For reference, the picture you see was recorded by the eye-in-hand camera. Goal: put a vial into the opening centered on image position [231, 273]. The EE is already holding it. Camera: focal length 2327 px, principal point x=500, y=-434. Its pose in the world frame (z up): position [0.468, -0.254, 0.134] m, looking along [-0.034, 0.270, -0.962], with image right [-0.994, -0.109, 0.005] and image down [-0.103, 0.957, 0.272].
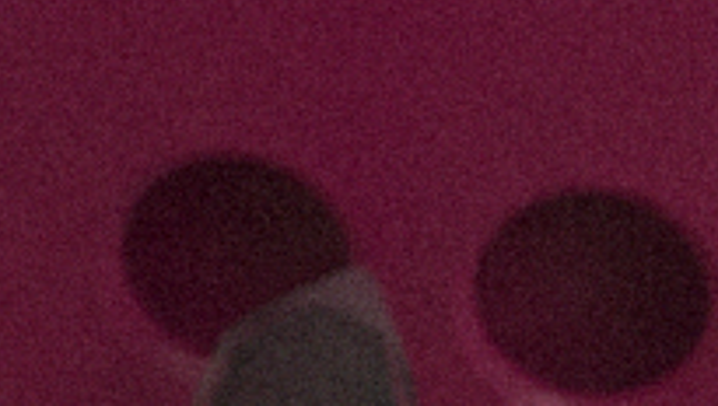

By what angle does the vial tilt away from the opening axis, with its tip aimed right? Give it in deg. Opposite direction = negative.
4
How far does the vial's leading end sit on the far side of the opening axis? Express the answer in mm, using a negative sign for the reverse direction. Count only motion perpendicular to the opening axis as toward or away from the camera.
-3
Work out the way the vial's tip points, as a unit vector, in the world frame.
[-0.17, -0.01, -0.98]
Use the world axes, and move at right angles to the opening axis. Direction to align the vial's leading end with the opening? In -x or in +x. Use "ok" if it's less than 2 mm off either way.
+x
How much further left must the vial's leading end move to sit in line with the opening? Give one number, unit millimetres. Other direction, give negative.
7
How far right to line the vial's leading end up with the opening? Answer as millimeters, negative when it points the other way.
-7
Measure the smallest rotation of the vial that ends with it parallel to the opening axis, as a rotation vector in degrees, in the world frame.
[0, -4, 0]
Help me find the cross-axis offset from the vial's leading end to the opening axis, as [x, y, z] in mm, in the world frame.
[7.6, 1.4, -0.8]
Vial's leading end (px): x=356, y=289
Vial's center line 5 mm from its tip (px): x=336, y=339
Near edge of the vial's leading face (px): x=363, y=268
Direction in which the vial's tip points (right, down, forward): [0.17, -0.26, 0.95]
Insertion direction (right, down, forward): [0.10, -0.27, 0.96]
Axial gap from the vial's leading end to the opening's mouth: 2 mm
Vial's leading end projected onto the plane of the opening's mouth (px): x=361, y=271
